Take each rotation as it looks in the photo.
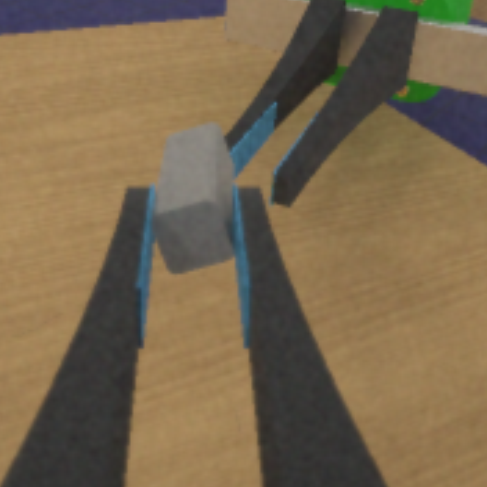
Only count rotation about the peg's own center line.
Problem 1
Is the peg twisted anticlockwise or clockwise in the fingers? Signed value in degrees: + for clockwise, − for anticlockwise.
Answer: -19
